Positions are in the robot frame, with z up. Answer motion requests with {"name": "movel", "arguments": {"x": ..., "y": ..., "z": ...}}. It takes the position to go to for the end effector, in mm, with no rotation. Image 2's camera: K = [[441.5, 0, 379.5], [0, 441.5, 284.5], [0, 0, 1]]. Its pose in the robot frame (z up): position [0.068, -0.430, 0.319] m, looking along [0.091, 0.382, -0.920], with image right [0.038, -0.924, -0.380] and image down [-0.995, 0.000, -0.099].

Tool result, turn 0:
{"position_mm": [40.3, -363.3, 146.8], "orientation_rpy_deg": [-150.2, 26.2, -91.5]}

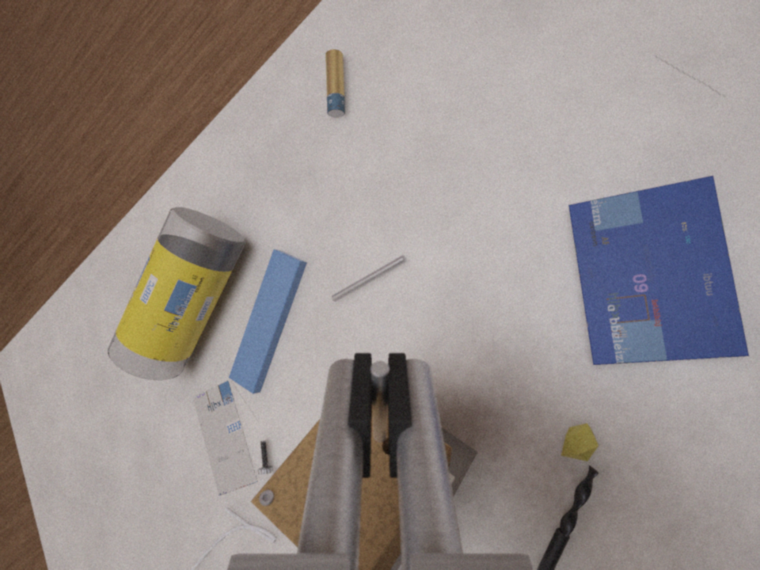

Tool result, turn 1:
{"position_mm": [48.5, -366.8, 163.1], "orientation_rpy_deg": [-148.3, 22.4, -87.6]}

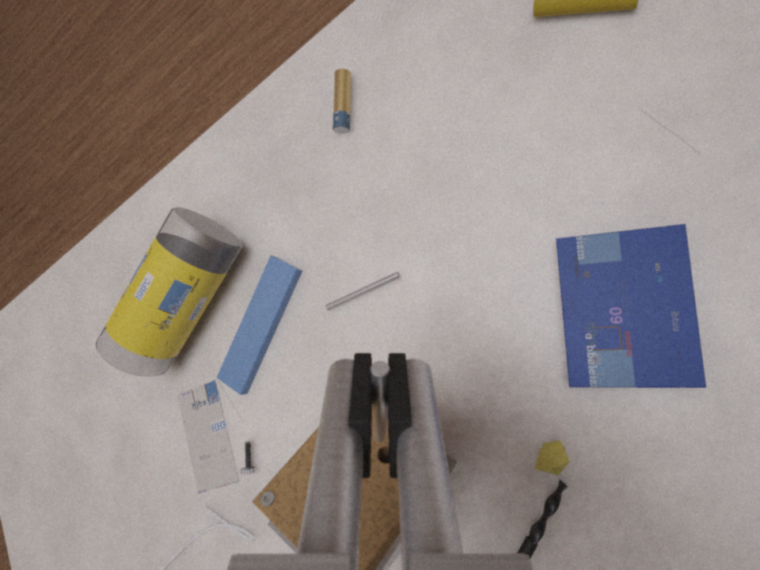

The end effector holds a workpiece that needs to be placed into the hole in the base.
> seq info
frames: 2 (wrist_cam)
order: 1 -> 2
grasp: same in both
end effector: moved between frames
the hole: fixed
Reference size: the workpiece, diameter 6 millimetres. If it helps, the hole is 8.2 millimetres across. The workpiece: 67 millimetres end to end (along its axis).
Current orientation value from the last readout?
[-148.3, 22.4, -87.6]
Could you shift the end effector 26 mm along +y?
{"name": "movel", "arguments": {"x": 48.5, "y": -340.8, "z": 163.1}}
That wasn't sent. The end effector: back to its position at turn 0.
{"name": "movel", "arguments": {"x": 40.3, "y": -363.3, "z": 146.8}}
